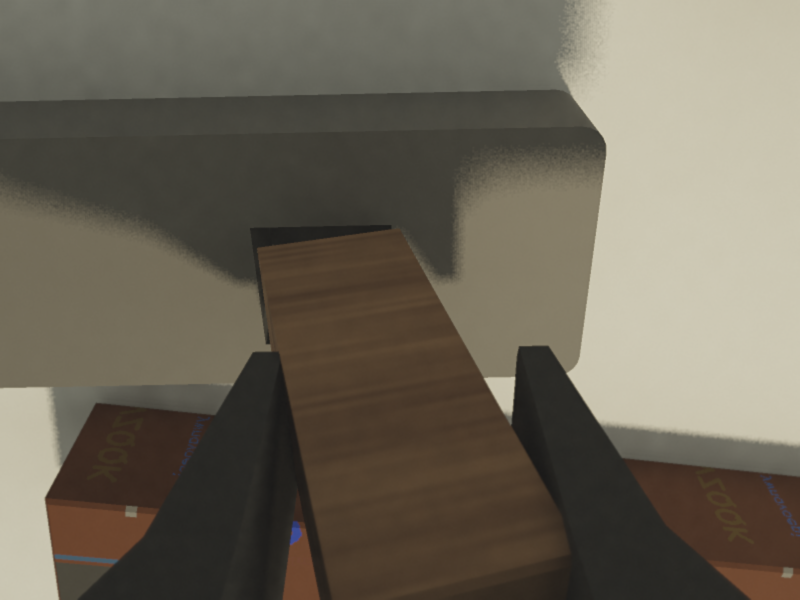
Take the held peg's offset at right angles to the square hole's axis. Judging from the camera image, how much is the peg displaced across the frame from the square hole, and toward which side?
1 mm toward the right
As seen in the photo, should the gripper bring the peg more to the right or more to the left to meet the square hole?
It should bring it more to the left.
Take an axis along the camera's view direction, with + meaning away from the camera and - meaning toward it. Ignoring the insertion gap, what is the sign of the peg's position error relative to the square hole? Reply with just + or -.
-
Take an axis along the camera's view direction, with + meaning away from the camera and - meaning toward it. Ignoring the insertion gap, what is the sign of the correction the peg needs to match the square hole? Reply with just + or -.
+
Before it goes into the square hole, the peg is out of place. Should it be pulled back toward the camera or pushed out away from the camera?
Pushed out
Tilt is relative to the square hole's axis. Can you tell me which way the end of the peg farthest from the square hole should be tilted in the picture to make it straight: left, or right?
Left
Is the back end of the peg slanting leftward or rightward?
It slants rightward.
